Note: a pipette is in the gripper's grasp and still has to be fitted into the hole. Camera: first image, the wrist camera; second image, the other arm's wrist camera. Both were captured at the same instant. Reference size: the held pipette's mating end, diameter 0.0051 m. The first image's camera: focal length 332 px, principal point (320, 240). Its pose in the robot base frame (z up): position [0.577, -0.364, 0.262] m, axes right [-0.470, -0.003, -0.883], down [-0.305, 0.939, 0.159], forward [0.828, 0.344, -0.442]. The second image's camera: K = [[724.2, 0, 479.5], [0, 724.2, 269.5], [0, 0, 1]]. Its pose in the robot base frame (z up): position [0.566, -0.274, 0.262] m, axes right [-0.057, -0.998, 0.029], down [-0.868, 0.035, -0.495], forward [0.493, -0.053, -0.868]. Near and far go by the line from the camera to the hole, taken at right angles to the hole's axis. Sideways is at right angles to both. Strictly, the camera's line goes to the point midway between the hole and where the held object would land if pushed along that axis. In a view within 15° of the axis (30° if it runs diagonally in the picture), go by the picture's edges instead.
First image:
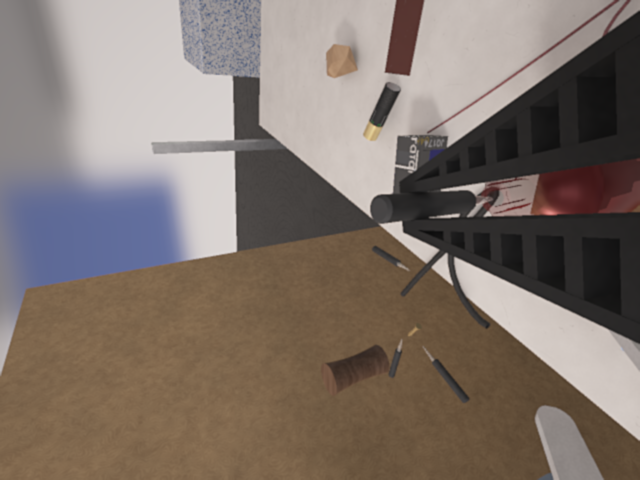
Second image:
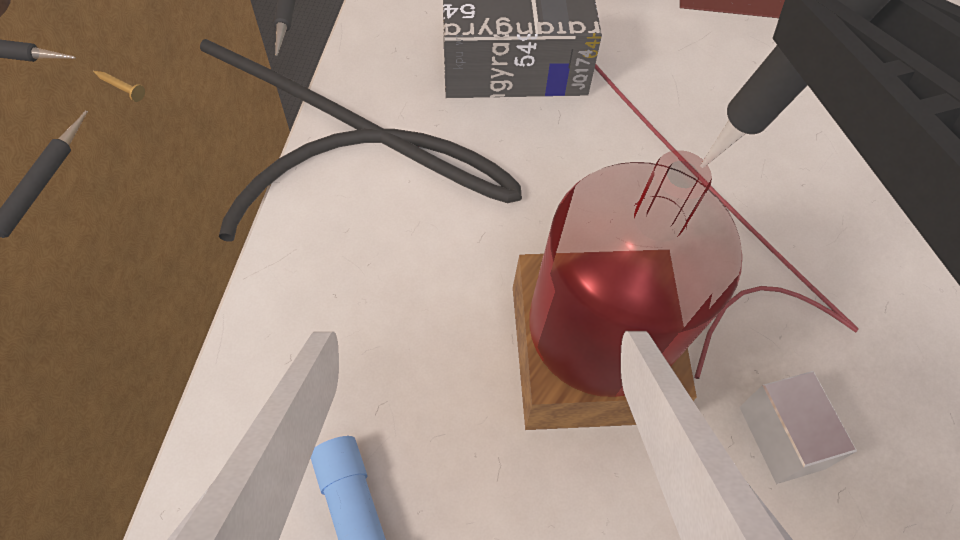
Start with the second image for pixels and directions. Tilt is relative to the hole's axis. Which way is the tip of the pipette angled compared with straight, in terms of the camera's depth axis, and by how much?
Away from the camera, 1.6°

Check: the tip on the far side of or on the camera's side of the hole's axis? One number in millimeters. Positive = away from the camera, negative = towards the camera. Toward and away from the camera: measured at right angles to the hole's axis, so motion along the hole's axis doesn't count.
-2.0

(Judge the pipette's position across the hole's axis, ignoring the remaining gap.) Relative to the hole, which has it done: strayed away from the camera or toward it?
toward
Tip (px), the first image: (491, 199)
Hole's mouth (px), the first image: (495, 198)
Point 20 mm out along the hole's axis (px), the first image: (466, 204)
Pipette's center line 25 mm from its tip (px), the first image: (459, 201)
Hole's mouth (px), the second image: (683, 174)
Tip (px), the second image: (702, 165)
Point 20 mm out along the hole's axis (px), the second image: (710, 122)
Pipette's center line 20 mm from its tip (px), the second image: (745, 117)
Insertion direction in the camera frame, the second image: [-0.03, 0.42, 0.91]
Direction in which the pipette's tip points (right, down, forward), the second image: [-0.13, 0.34, 0.93]
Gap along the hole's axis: 8.5 mm
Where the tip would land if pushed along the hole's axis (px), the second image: (690, 186)
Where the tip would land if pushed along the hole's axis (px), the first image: (502, 196)

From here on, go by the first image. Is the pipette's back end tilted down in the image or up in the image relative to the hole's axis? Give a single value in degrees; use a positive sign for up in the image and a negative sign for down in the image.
3.0

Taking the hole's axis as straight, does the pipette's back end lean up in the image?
Yes
